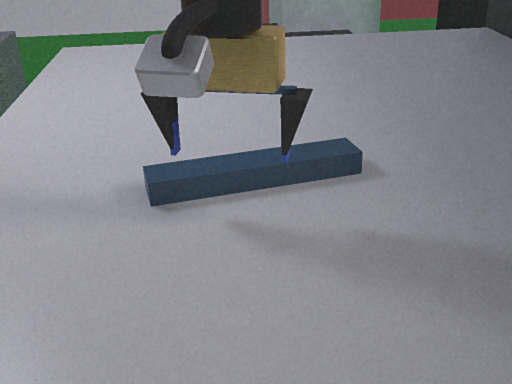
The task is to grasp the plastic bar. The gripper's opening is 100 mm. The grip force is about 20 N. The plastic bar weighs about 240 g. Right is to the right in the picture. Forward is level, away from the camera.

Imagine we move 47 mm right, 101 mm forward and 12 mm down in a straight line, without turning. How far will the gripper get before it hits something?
All the way
